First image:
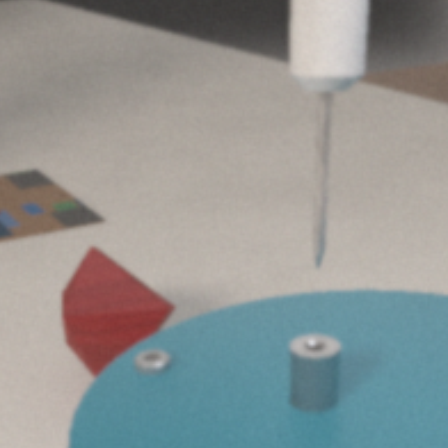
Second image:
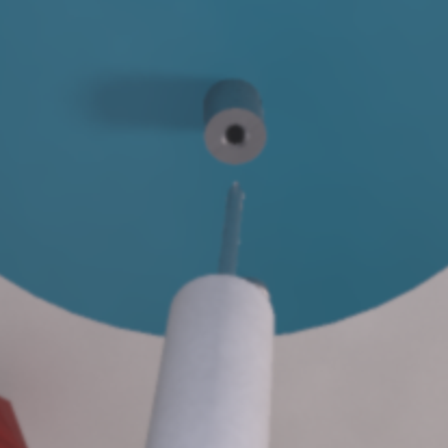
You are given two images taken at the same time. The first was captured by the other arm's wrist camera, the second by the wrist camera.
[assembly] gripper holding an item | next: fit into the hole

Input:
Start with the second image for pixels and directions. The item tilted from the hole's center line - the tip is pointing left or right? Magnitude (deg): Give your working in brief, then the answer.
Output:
Tip at (236, 182)
30 mm back along its center line: (219, 335)
If it were straight, that would be at (249, 330)
The difference has a component of 30.8 px left
At about 10.62 px/mm, that's 30.8 / 10.62 = 2.9 mm
Its rear end leans asin(2.9 / 30) = 6° that way, so its tip points right
So: right, 6°
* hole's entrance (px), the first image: (315, 345)
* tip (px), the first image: (318, 268)
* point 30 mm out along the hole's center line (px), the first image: (319, 152)
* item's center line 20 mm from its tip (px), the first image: (324, 129)
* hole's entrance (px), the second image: (235, 136)
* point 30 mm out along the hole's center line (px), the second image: (247, 259)
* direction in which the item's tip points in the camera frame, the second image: [0.09, -0.42, 0.90]
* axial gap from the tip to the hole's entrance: 12.7 mm
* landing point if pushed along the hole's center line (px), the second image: (232, 136)
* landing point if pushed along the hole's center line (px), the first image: (316, 344)
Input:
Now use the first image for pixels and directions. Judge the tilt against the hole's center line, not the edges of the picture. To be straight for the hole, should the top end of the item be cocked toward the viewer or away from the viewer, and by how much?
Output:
Toward the viewer, 6°
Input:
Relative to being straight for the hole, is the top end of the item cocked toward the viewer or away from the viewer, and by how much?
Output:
Away from the viewer, 6°
